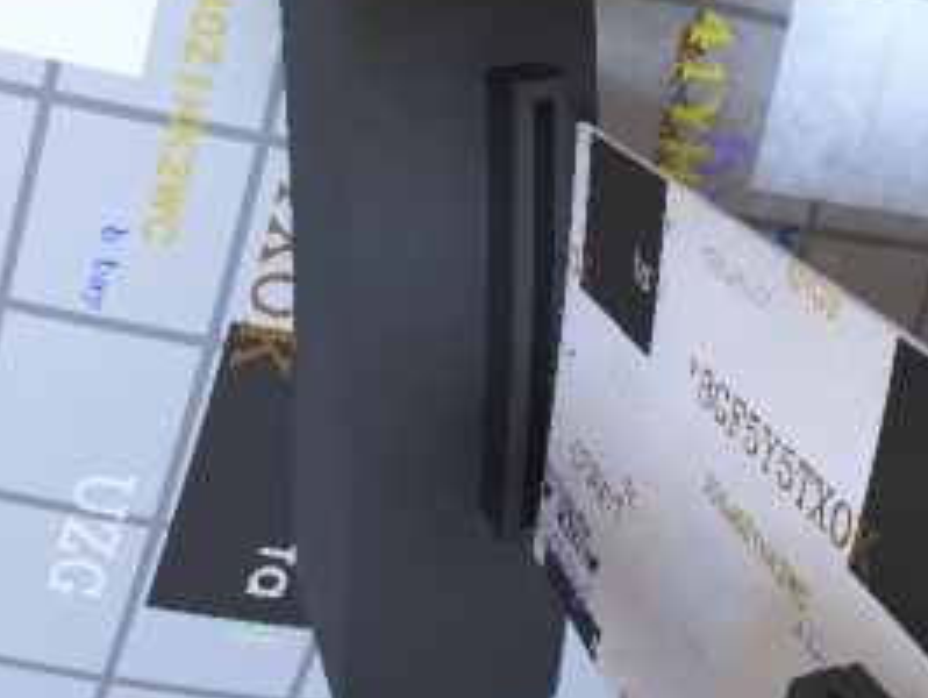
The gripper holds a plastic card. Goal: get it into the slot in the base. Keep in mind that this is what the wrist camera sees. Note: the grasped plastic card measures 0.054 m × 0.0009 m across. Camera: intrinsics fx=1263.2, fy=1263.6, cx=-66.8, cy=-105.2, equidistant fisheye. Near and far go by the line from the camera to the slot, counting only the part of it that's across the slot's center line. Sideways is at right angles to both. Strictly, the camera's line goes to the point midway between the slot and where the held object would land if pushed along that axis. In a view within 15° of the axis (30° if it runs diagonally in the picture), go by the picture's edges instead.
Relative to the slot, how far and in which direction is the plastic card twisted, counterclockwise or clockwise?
It's twisted 3.1° clockwise.

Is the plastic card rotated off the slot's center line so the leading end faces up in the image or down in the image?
Up

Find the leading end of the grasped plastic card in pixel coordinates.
(562, 350)

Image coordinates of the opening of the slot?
(542, 326)

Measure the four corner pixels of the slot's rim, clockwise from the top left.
(533, 100), (554, 97), (539, 524), (519, 528)

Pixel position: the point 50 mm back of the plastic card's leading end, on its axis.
(749, 581)

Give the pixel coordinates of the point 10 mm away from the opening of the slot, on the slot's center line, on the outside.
(571, 357)

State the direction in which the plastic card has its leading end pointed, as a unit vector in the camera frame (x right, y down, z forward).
[0.14, -0.05, 0.99]

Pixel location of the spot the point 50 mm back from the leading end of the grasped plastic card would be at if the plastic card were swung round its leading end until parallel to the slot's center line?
(767, 566)

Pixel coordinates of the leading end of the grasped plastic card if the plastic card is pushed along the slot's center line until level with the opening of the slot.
(542, 329)
